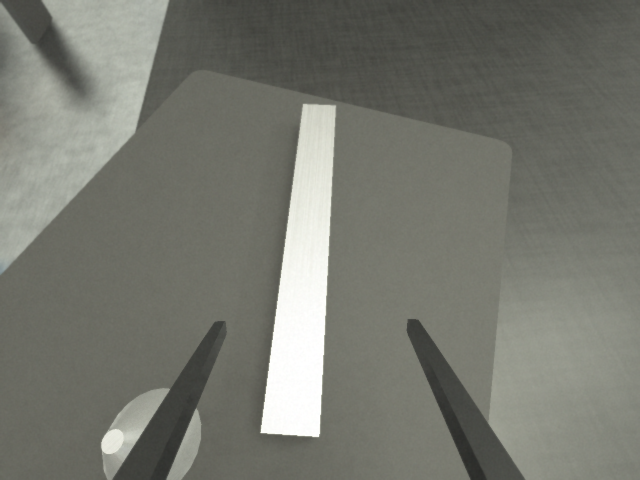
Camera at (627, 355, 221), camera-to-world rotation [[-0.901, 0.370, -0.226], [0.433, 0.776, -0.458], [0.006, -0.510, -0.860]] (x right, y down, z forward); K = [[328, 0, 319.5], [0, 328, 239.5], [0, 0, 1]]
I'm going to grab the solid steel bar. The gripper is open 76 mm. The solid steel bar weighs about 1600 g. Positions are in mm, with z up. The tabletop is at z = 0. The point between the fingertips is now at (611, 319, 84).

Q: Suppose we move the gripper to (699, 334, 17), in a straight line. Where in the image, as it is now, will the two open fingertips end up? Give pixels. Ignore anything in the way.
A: (100, 464) and (248, 462)

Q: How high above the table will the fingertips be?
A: 17 mm

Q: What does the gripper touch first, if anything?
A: The solid steel cone

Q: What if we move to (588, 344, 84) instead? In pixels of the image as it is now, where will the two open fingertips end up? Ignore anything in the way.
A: (300, 359) and (489, 356)

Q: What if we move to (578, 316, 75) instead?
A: (297, 296) and (458, 294)

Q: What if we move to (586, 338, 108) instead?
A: (295, 326) and (512, 323)

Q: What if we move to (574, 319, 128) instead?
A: (301, 240) and (531, 238)

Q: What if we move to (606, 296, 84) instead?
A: (221, 276) and (387, 274)

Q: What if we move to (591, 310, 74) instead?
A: (266, 297) and (427, 295)

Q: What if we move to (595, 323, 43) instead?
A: (276, 343) and (418, 341)

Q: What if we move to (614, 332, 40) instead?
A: (247, 377) and (394, 375)
